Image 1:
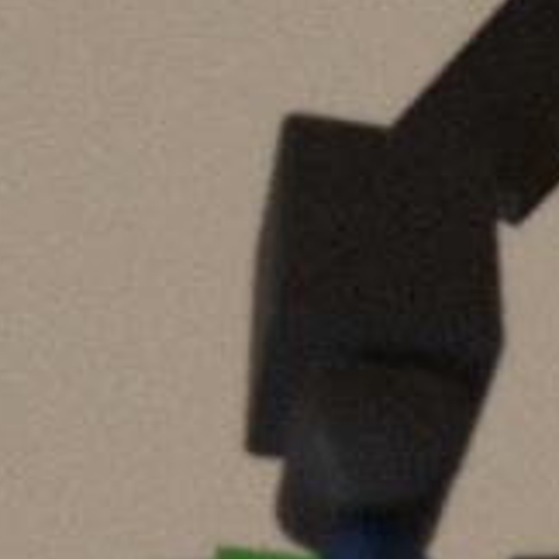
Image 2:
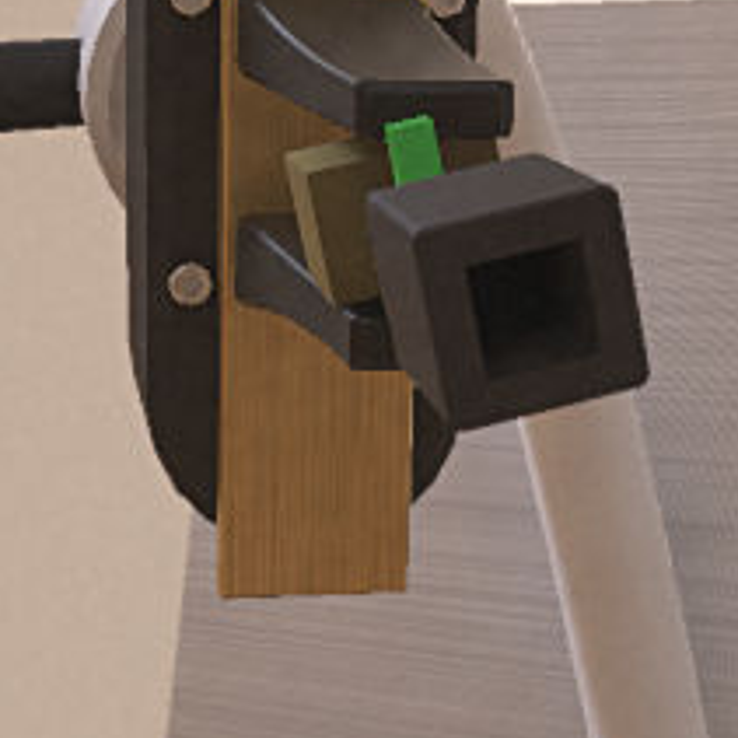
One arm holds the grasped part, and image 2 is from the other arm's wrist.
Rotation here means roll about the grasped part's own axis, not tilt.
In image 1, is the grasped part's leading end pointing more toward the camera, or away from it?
away
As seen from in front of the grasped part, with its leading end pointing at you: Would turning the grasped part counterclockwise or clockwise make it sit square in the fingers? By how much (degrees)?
clockwise, 13.3 deg
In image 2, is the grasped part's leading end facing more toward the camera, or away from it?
toward
